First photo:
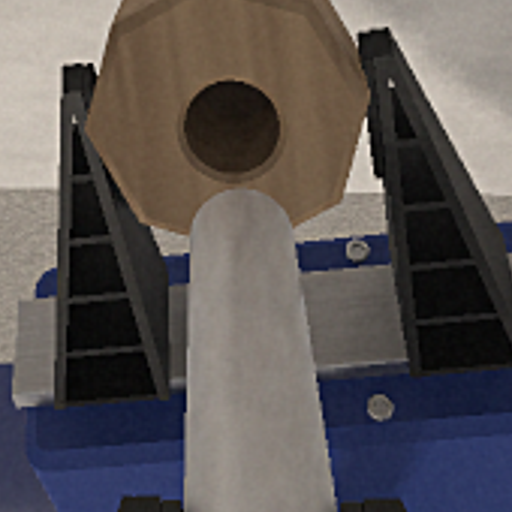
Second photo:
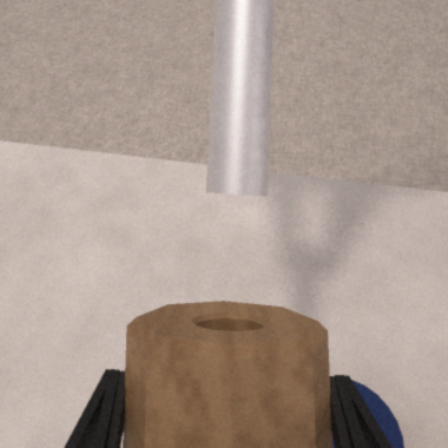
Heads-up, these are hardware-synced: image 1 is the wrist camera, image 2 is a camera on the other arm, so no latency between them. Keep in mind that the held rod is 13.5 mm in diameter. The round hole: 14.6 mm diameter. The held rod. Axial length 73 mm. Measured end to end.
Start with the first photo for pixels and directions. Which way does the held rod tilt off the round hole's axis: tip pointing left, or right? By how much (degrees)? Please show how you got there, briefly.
Tip at [241, 238]
50 mm back along its center line: [258, 483]
If it were straight, that would be at [229, 481]
The difference has a component of 28.9 px right
At about 11.01 px/mm, that's 28.9 / 11.01 = 2.6 mm
Its rear end leans asin(2.6 / 50) = 3° that way, so its tip points left
Answer: 3° left

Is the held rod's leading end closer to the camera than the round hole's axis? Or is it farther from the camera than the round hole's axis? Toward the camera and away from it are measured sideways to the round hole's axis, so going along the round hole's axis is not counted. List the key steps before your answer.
The first photo: tip at [241, 238], round hole at [231, 129]
The second photo: tip at [236, 194], round hole at [229, 321]
Let g be the gap along the axis, d the offset away from the first photo's camera, and s the offset to the right in the first photo
s ≈ 2.4 mm
In the first photo it looks 13.5 mm out along the axis: 0.35 g + 0.94 d - 0.02 s = 13.5
In the second photo it looks 25.2 mm out along the axis: 0.98 g - 0.22 d - 0.04 s = 25.2
Solving: g = 26.8 mm, d = 4.4 mm
Answer: Farther

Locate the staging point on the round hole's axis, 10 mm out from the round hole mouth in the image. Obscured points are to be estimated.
[229, 154]

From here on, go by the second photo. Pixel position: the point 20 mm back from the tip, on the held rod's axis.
[240, 103]

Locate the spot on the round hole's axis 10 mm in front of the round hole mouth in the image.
[229, 272]

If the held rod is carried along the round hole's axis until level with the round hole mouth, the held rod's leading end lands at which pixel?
[237, 326]

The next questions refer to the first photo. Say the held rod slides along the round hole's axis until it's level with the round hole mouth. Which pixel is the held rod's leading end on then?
[245, 159]
